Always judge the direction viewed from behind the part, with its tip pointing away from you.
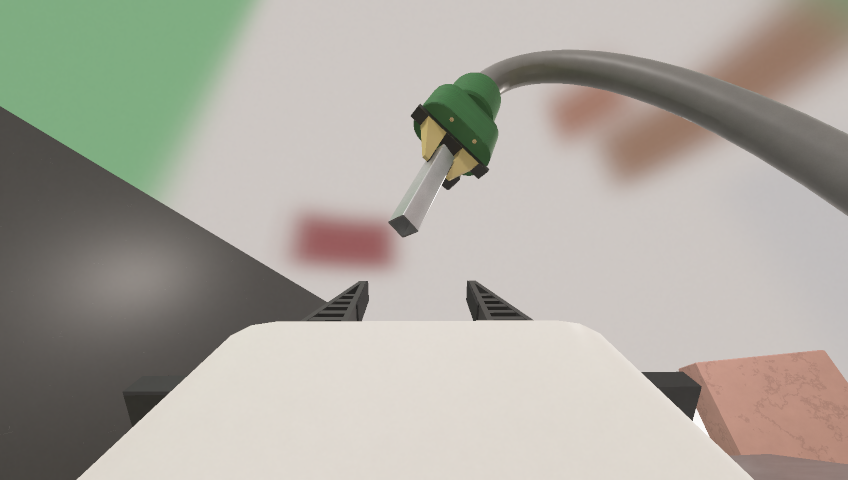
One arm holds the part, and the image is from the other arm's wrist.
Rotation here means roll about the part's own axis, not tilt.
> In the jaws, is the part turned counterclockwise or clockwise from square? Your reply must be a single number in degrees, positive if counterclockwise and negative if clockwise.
12
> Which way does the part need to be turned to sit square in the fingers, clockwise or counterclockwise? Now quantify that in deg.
12 degrees clockwise
